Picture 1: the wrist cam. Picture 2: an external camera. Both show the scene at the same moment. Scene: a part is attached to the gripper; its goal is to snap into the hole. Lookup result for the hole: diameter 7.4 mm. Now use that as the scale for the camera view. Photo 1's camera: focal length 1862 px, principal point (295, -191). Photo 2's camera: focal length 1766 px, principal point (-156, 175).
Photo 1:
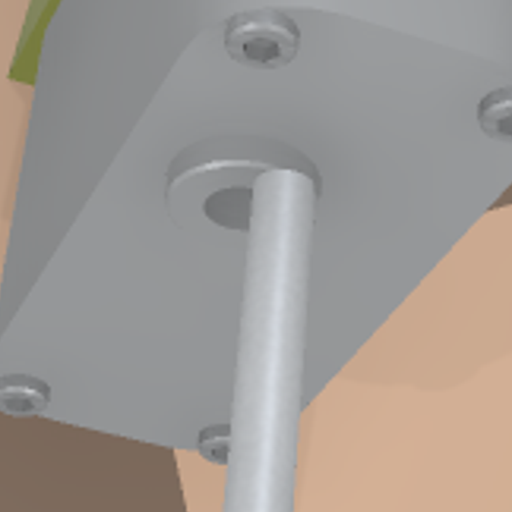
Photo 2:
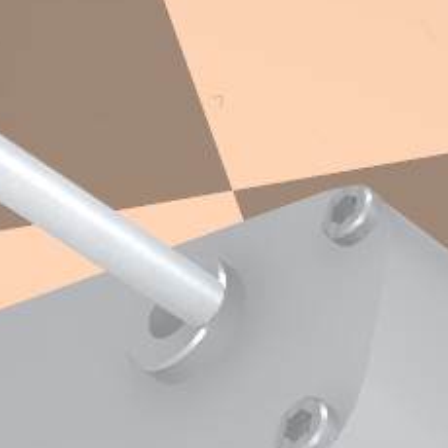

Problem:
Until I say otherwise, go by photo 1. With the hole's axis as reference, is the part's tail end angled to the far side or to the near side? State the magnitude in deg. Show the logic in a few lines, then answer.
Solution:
Tip at (284, 186)
30 mm back along its center line: (259, 494)
If it were straight, that would be at (268, 488)
The difference has a component of 6.5 px to the far side
At about 5.5 px/mm, that's 6.5 / 5.5 = 1.2 mm
Its tail end leans asin(1.2 / 30) = 2° that way, so its tip points to the near side
=> 2° to the far side

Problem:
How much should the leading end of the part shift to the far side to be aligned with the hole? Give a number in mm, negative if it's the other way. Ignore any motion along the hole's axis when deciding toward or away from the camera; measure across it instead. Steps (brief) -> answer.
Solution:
Photo 1: tip at (284, 186), hole at (241, 209)
Photo 2: tip at (205, 303), hole at (172, 309)
Let g be the gap along the axis, d the offset away from photo 1's camera, and s the offset to the right in photo 1
s ≈ 3.9 mm
In photo 1 it looks -2.3 mm out along the axis: 0.83 g + 0.55 d - 0.01 s = -2.3
In photo 2 it looks -2.5 mm across the axis (down is positive): 0.82 d + 0.57 s = -2.5
Solving: g = 1.1 mm, d = -5.8 mm
=> +5.8
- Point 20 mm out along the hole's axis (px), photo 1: (228, 397)
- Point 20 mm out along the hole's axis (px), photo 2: (38, 217)
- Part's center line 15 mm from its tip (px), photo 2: (99, 233)
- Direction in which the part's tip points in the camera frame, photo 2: [0.80, 0.51, 0.30]
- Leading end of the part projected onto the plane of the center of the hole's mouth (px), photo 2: (212, 308)
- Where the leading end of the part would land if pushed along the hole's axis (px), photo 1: (284, 177)

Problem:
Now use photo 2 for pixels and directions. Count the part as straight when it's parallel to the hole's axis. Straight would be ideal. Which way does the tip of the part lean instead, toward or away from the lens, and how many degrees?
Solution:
Toward the lens, 2°

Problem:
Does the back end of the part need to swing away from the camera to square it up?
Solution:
No
